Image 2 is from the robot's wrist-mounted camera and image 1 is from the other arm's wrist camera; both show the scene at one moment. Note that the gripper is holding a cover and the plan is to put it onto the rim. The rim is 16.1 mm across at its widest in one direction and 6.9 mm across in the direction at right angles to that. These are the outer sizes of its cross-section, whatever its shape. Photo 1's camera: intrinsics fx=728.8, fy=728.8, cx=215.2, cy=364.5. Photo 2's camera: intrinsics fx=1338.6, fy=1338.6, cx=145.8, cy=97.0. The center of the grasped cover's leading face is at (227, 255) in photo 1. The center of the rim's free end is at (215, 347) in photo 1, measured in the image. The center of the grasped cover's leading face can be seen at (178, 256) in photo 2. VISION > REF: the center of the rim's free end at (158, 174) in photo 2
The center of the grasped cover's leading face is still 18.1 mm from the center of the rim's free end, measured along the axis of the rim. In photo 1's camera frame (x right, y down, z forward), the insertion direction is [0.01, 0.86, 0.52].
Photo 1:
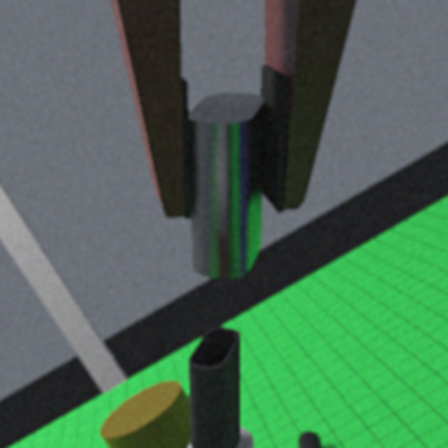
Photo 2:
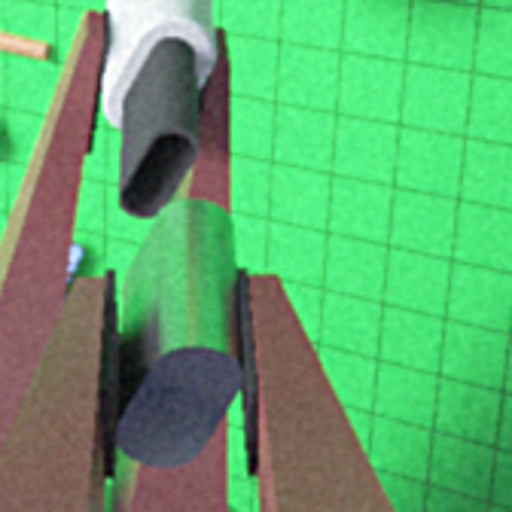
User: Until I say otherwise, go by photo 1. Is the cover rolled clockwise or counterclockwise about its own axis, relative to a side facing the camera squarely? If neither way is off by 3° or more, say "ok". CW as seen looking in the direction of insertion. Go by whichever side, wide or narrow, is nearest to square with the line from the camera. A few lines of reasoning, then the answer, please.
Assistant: Across its leading end, its midline runs from (200, 252) to (256, 257)
Square to the camera, that would run from (199, 255) to (256, 254)
So it's rolled about 13° clockwise
Answer: Clockwise

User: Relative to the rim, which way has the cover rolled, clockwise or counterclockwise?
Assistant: Counterclockwise

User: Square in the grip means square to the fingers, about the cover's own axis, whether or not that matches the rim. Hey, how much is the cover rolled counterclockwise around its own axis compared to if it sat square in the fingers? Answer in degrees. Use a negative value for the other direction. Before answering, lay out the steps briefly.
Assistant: Across its leading end, its midline runs from (200, 252) to (256, 257)
Square in the fingers, that would run from (199, 257) to (255, 252)
So it's rolled about 24° clockwise
Answer: -24

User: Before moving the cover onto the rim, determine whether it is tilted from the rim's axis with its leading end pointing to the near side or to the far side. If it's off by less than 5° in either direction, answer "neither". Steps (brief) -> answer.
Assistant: If it were straight, the cover would be seen about 67° from end-on
It's seen about 65° from end-on
Its rear end leans 67 - 65 = 2° to the near side, so its leading end points to the far side
Answer: neither

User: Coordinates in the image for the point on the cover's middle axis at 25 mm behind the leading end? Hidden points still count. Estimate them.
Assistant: (227, 107)

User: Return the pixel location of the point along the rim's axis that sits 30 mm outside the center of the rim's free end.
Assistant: (212, 189)

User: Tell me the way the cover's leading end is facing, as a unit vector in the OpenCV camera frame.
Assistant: [0.01, 0.84, 0.55]

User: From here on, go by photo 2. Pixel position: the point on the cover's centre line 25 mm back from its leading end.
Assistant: (178, 408)

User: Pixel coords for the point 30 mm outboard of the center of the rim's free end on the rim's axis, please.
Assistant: (157, 323)

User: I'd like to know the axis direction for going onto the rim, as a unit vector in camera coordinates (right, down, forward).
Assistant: [0.01, -0.52, 0.85]

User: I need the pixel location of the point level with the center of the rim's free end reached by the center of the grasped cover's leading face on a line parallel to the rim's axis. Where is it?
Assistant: (176, 172)

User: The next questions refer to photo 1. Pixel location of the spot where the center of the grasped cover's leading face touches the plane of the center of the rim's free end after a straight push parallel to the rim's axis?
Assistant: (228, 345)

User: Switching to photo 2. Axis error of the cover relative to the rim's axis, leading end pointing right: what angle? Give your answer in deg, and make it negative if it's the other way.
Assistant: 0
